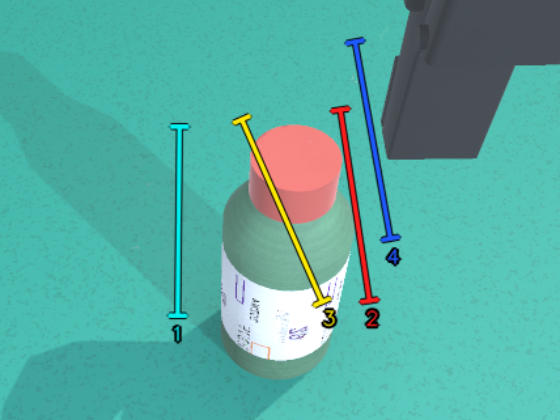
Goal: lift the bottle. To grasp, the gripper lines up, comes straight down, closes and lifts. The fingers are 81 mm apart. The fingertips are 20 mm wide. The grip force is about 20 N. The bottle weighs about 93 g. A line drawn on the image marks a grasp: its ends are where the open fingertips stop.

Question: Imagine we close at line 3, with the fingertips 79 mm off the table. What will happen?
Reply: It's held firmly, and lifts cleanly.
